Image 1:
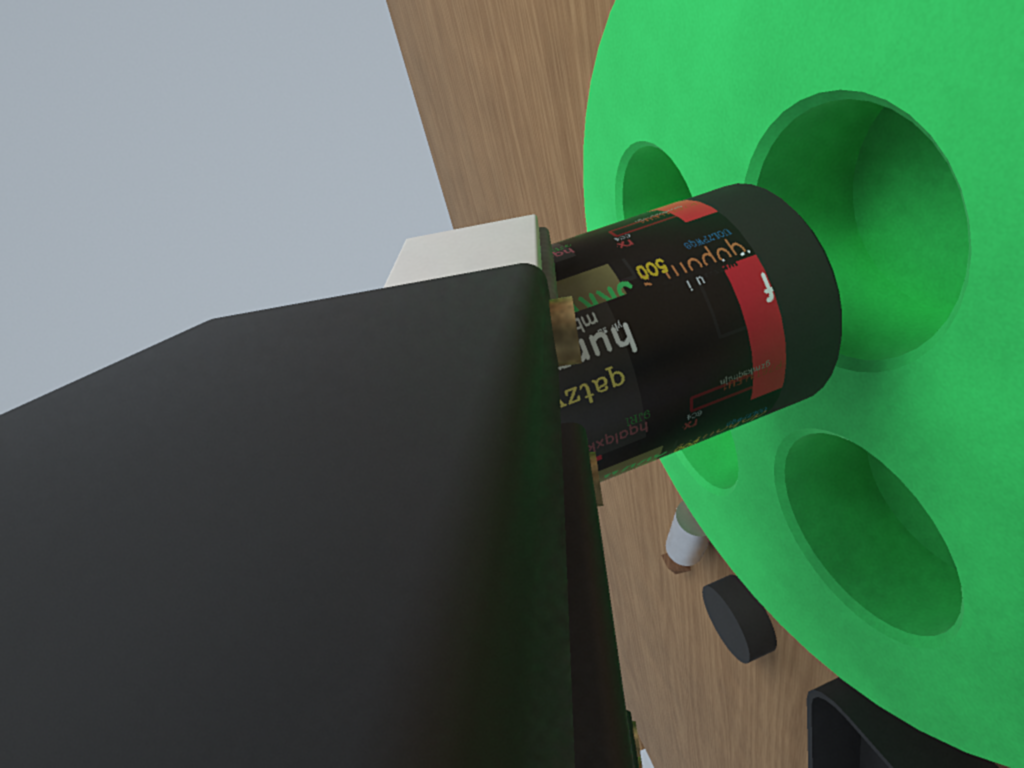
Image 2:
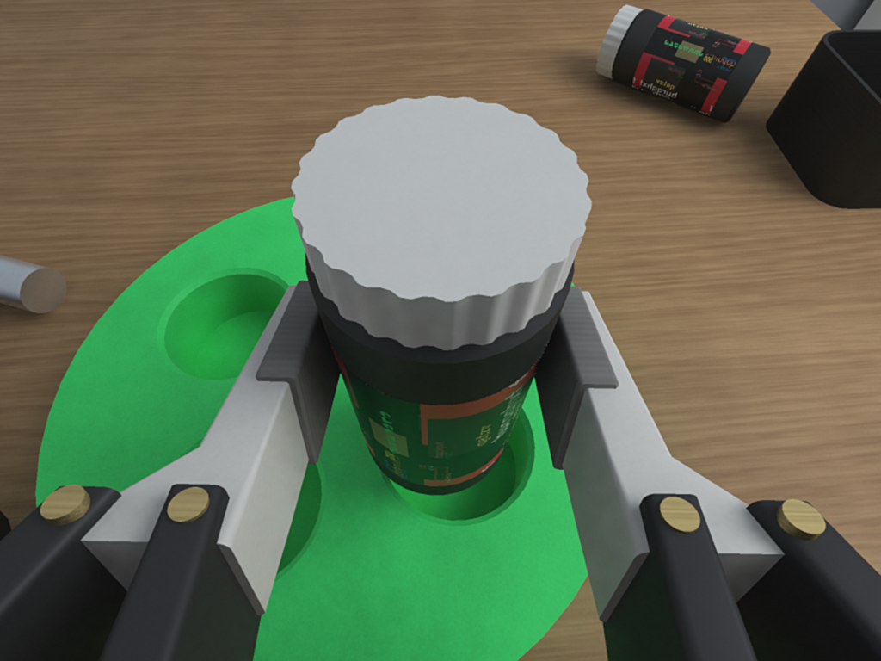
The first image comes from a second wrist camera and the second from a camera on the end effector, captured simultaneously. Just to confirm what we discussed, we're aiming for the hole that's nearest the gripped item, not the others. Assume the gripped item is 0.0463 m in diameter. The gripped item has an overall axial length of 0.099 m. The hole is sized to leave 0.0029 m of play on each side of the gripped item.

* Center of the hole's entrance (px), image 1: x=830, y=242
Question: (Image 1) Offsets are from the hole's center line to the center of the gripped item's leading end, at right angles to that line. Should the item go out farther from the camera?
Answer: No
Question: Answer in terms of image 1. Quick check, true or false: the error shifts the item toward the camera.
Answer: False
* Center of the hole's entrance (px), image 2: x=455, y=441
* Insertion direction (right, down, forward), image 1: [0.93, -0.34, 0.13]
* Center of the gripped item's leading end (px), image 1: x=760, y=294
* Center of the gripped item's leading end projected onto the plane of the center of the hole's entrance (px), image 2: x=436, y=439
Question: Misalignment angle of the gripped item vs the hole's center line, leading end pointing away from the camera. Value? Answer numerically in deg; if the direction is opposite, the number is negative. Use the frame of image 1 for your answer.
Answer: 0
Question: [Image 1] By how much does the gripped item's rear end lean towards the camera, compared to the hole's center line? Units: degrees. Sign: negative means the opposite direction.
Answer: 0
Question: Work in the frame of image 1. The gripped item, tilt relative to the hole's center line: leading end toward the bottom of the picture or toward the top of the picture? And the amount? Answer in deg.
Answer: 0°
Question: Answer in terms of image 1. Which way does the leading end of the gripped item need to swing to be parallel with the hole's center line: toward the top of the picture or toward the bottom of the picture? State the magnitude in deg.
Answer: 0°
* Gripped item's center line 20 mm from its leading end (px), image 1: x=674, y=326
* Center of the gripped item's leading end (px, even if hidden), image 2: x=436, y=423
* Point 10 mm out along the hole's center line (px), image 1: x=787, y=258
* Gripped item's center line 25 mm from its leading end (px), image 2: x=437, y=391
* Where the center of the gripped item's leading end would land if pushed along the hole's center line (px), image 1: x=822, y=271
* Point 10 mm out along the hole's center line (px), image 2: x=456, y=431
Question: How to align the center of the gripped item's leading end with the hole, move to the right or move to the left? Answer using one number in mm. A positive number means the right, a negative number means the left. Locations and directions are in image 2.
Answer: 7
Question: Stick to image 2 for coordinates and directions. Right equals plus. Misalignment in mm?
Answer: -7 mm
